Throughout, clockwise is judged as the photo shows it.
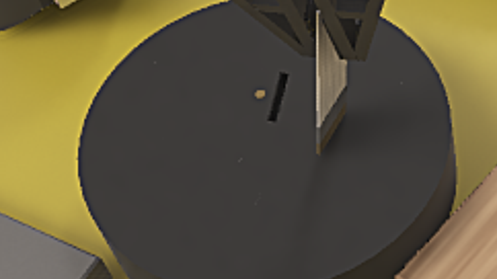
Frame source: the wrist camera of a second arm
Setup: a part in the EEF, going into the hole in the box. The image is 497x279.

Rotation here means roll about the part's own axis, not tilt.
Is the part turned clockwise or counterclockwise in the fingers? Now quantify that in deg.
Clockwise, 15.8 degrees

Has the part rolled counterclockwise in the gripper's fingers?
No
